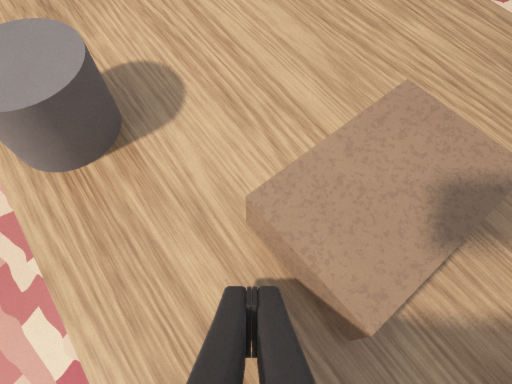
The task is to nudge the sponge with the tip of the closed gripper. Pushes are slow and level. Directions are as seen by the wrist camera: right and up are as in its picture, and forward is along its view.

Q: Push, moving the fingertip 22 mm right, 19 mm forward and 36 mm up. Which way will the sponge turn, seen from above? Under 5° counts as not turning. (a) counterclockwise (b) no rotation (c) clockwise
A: c
